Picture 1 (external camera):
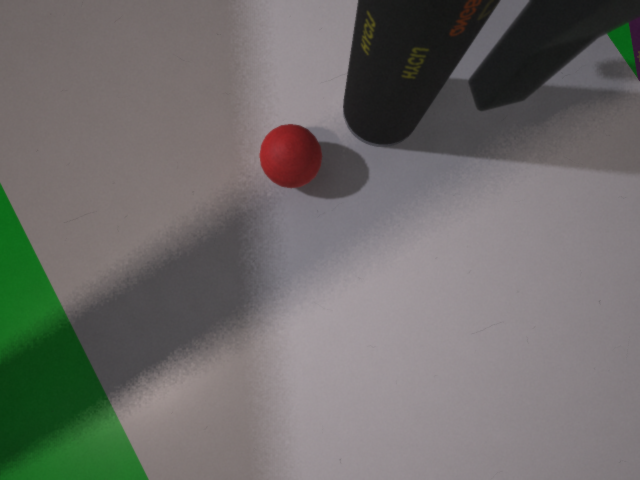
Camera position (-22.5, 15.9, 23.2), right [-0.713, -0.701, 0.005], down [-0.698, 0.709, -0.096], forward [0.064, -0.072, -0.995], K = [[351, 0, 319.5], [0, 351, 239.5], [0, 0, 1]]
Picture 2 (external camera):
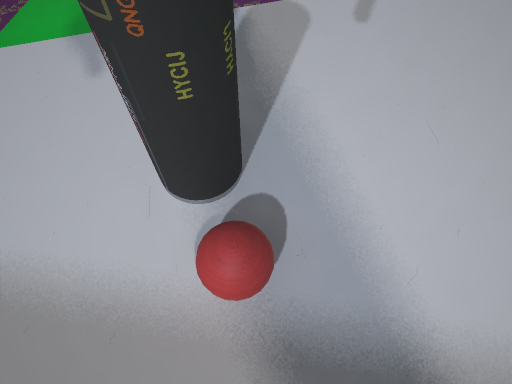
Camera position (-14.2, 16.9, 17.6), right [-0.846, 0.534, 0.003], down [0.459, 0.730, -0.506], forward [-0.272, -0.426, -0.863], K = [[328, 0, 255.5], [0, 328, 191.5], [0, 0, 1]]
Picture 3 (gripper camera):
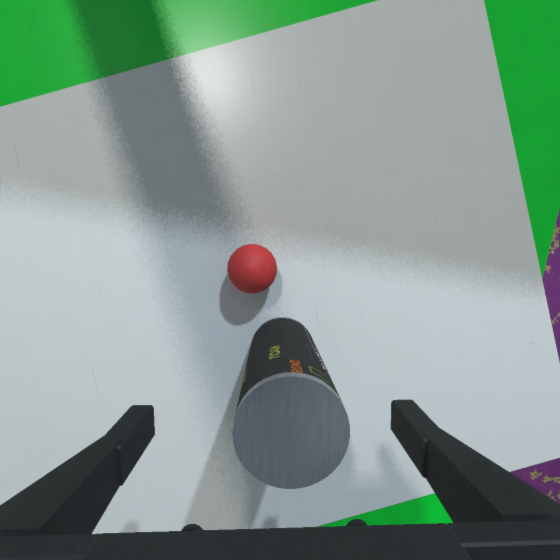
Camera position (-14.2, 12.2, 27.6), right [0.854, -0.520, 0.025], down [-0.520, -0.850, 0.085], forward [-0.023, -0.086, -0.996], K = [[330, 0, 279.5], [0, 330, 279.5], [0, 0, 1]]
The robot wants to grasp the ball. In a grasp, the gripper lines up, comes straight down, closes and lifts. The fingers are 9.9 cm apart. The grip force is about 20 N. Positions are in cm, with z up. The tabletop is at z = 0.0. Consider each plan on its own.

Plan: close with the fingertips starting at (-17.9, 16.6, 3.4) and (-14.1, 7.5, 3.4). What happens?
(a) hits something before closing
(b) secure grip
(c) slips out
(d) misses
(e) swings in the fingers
c

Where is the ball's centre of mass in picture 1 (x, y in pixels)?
(291, 156)

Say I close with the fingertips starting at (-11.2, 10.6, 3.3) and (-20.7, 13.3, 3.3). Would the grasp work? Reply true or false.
false

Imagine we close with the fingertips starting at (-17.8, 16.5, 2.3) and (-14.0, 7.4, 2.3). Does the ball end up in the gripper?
Yes.

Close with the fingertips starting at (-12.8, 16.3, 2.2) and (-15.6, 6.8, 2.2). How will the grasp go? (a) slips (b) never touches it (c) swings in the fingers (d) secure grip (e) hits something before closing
e

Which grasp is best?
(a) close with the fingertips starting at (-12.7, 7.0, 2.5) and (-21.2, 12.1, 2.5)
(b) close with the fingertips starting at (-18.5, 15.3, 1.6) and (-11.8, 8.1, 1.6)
(b)

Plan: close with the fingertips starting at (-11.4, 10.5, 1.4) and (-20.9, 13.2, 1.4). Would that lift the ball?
Yes.
